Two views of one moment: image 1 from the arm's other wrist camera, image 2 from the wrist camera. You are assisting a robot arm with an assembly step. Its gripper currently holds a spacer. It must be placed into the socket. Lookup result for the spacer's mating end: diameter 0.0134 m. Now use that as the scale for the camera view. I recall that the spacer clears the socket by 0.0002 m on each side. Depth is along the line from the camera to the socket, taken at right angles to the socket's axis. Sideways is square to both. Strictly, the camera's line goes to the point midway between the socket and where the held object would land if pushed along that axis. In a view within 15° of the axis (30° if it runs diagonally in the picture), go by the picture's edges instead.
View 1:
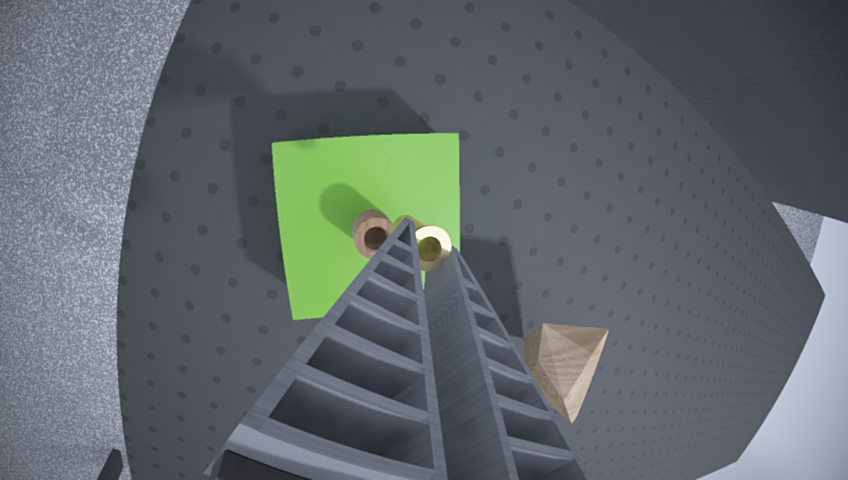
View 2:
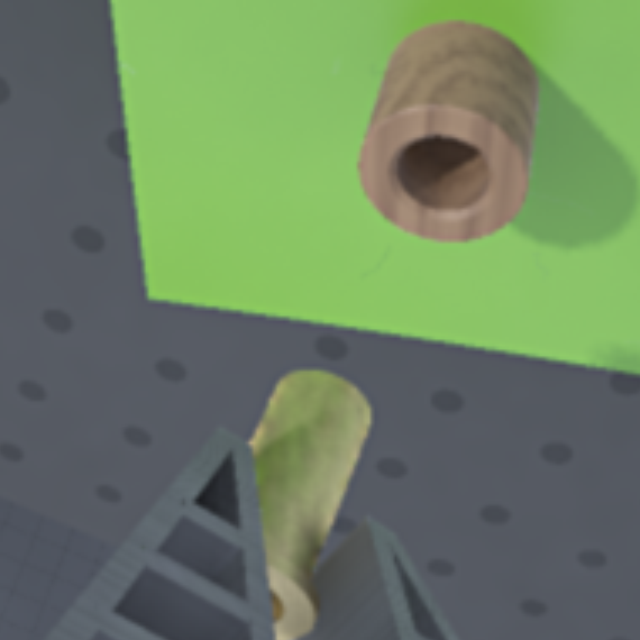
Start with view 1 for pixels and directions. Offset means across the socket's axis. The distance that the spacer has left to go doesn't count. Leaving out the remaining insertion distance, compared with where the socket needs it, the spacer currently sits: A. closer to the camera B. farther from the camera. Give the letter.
A
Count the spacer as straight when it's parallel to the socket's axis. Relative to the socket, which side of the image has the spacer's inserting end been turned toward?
Left
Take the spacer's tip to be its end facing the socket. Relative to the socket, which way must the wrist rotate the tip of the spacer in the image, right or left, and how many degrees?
Right, 4.3 degrees
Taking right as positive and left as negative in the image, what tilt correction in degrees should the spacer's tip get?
4.3°
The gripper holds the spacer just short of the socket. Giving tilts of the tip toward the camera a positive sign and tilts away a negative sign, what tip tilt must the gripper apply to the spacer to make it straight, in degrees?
-3.5°
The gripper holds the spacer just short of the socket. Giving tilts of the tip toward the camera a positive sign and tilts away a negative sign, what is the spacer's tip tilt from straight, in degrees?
+3.5°
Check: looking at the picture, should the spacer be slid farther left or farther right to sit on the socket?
Farther left
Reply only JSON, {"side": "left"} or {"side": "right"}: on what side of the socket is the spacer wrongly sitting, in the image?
{"side": "right"}
